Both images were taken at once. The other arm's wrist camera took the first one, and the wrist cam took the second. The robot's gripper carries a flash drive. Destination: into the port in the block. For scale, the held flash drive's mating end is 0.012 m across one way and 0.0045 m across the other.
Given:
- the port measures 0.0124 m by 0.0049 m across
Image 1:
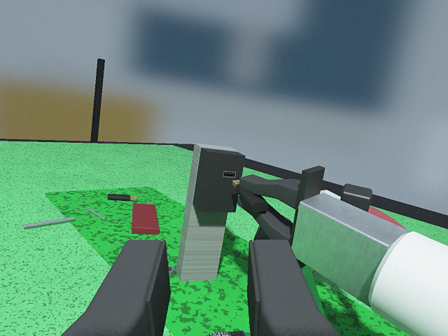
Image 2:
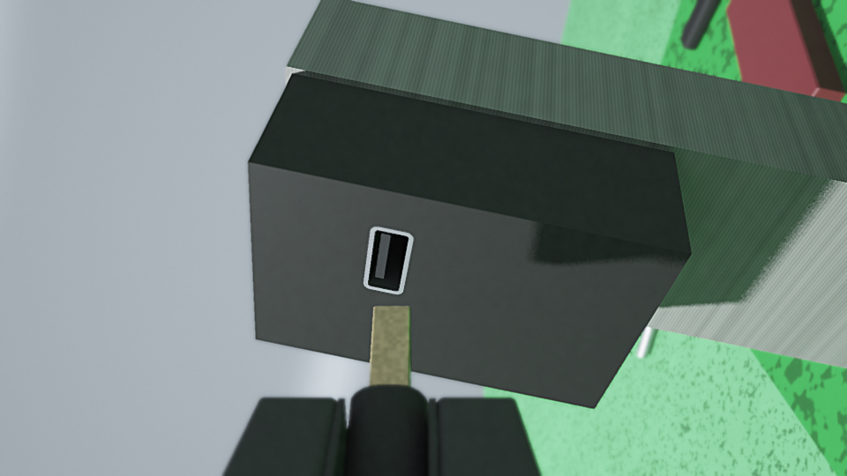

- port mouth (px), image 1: (229, 174)
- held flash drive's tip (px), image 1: (238, 182)
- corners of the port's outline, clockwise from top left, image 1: (224, 171), (235, 172), (234, 177), (223, 176)
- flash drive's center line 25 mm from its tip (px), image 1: (248, 193)
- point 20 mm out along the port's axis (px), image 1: (236, 179)
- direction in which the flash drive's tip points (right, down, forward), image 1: [-0.32, -0.36, 0.88]
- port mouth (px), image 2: (387, 261)
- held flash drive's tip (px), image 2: (393, 334)
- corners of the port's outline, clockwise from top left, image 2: (375, 229), (409, 236), (398, 291), (367, 285)
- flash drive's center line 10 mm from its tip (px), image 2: (391, 403)
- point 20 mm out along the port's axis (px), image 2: (359, 376)
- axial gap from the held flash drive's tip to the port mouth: 15 mm
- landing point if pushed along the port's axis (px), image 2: (412, 248)
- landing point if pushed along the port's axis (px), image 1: (232, 177)
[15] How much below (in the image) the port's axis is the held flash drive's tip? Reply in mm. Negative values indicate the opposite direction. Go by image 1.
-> 4
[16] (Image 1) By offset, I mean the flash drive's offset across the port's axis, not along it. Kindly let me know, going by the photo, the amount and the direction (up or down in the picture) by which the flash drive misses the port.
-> Down, 4 mm
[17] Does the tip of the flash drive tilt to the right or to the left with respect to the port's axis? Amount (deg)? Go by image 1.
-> 0.5 degrees right
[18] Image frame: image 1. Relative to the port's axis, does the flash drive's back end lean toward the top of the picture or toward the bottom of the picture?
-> down
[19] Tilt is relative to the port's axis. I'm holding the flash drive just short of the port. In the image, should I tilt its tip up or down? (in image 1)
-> Down
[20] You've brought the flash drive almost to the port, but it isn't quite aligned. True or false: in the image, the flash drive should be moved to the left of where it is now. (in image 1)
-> True
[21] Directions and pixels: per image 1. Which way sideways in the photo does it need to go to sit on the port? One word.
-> left
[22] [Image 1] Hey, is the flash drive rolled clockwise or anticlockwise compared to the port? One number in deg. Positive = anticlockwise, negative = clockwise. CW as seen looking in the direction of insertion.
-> 8.4
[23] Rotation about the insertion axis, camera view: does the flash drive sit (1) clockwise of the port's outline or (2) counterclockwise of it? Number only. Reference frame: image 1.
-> 2
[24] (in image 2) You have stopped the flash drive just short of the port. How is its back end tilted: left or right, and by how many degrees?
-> Right, 8.1°
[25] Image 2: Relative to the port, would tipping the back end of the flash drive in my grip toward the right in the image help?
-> No
